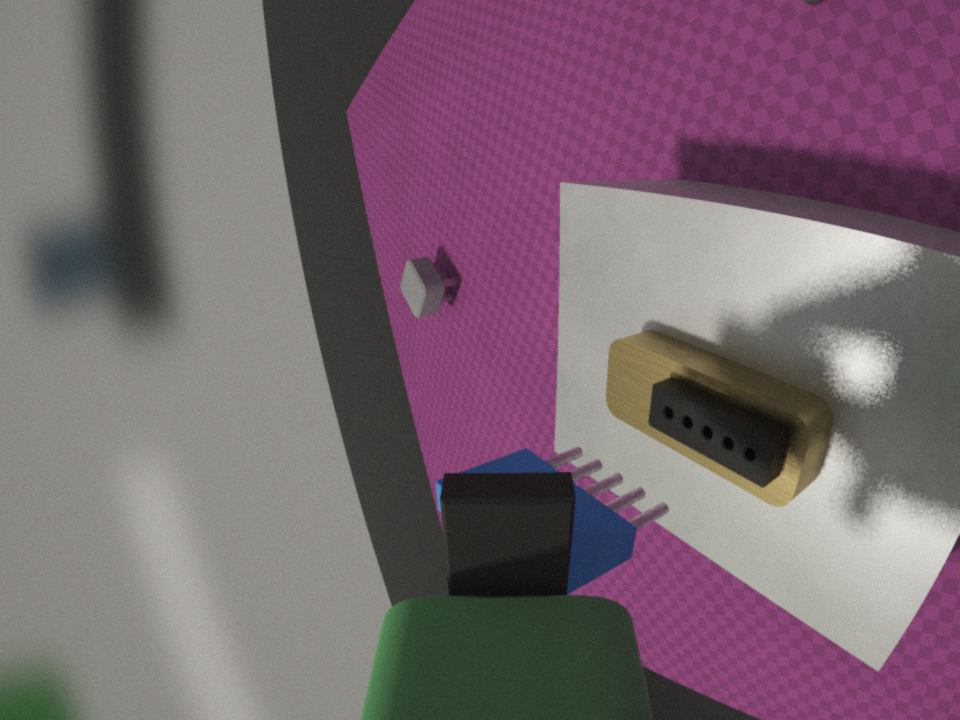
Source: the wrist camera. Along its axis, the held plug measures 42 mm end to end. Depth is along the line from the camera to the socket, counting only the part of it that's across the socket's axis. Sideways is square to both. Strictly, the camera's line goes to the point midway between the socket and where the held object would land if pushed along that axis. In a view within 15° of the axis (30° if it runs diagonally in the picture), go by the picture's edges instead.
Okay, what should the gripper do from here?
It's lined up and straight, so guide it straight in.
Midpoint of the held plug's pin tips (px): (619, 478)
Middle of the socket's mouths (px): (706, 433)
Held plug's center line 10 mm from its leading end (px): (590, 492)

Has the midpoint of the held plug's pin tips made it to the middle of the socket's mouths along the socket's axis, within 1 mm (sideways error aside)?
No
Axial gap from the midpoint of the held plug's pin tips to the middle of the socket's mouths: 38 mm
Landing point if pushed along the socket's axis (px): (707, 433)
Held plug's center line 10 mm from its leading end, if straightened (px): (590, 492)
